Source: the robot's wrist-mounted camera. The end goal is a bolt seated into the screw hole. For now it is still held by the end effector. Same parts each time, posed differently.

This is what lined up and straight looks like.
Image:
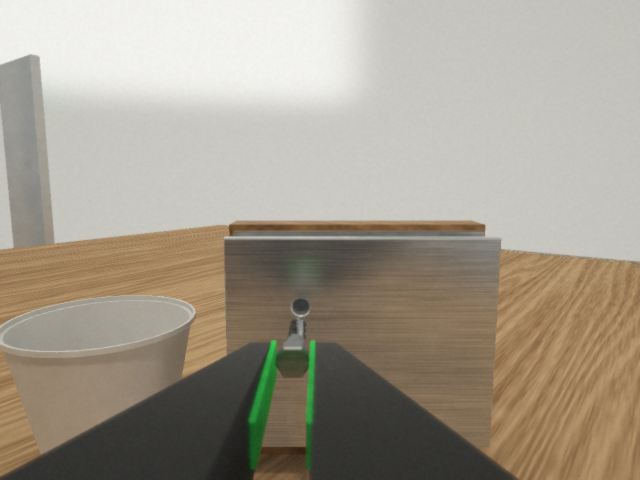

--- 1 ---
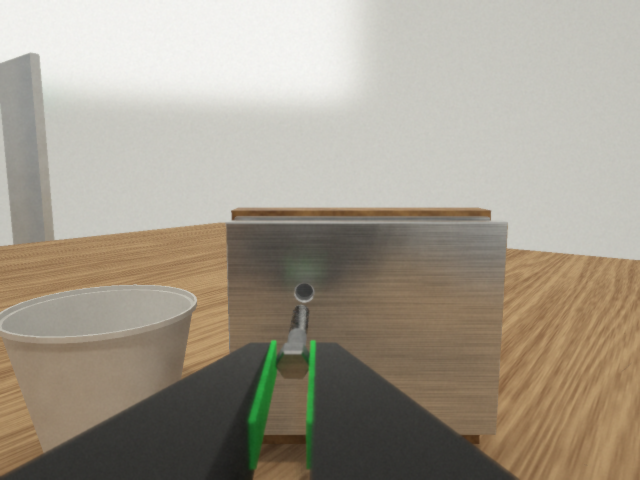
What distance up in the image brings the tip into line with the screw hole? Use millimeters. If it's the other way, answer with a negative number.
1

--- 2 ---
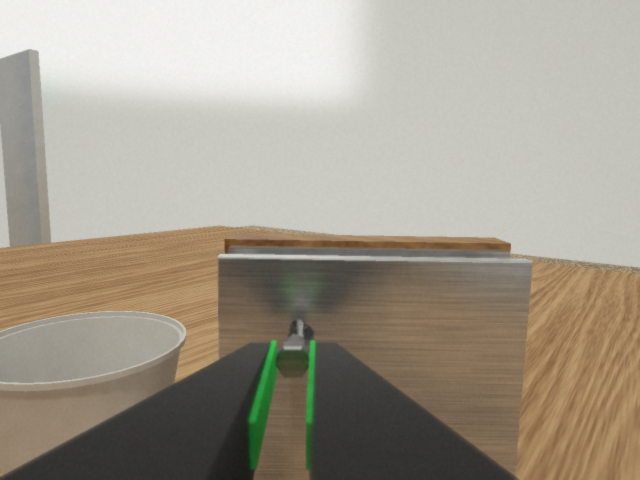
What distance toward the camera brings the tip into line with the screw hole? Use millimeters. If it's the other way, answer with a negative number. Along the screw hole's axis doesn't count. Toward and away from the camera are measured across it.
-3

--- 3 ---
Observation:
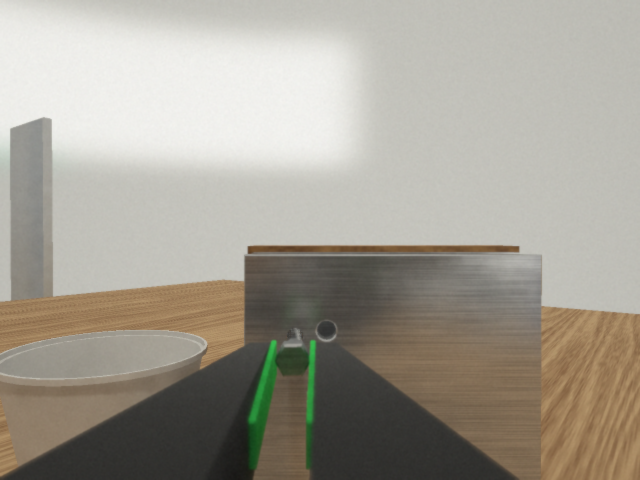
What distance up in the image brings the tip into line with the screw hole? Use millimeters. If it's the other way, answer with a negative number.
0
